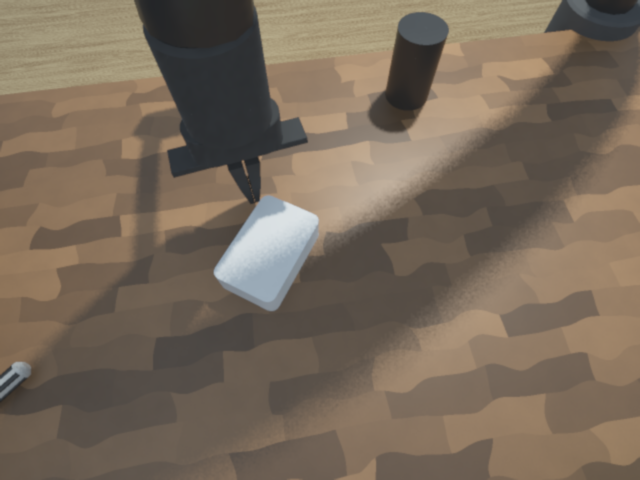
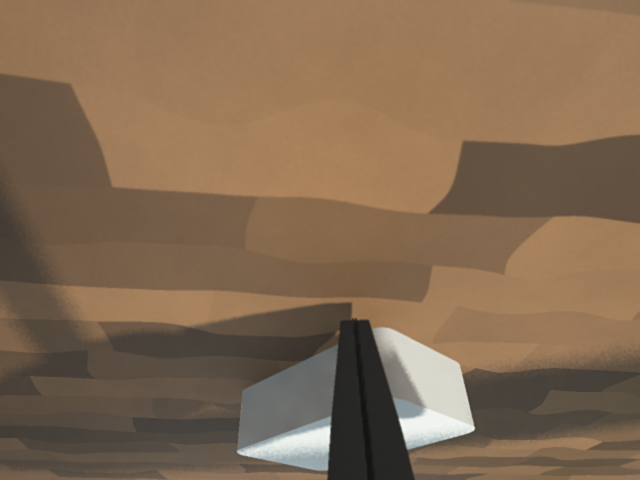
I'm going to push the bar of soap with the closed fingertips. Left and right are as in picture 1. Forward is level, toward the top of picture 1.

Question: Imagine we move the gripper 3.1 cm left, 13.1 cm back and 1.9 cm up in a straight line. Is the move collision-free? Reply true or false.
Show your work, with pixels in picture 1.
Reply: Path of the gripper's tip: (253, 197) to (189, 344)
Height above the table: 0.7 cm to 2.6 cm
After 1.8 cm, a finger hits the bar of soap at (253, 210).
Answer: false
